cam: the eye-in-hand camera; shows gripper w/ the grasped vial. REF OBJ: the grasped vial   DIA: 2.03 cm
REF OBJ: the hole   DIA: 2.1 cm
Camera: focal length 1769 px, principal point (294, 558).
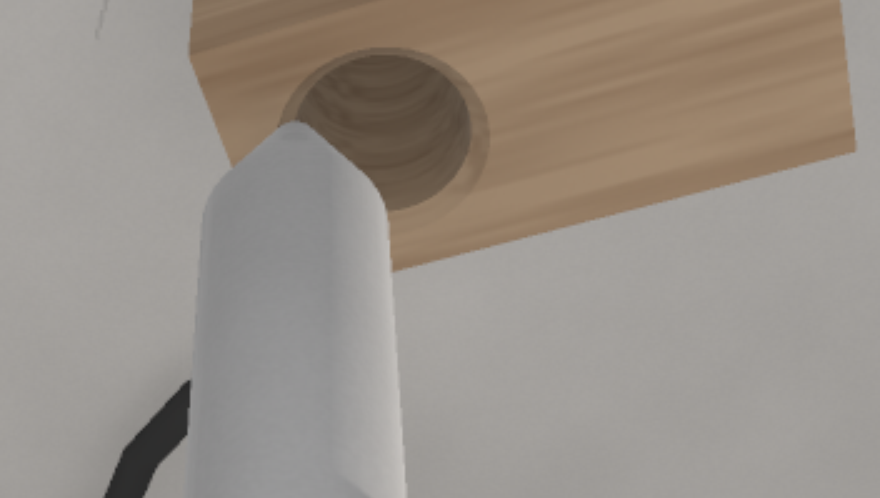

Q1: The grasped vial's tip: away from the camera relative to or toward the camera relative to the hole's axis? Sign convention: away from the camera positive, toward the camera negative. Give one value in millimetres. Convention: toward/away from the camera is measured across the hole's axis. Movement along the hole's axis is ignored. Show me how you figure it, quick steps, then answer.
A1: Tip at (294, 140), hole at (382, 145)
Gap along the axis ≈ 0.2 mm
Pushed straight in, it lands at (294, 140)
Its miss has a component of 8.6 px toward the camera
Scale that way ≈ 7.55 px/mm
Offset = 8.6 / 7.55 = 1.1 mm
=> -1.1
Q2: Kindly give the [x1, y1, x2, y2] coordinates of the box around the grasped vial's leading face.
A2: [273, 121, 316, 159]
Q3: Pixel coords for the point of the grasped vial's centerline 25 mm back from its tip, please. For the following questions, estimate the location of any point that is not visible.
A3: (294, 265)
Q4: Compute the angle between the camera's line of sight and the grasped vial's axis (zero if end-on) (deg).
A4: 31°
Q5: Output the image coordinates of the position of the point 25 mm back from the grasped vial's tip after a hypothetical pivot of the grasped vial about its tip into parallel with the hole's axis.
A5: (294, 265)
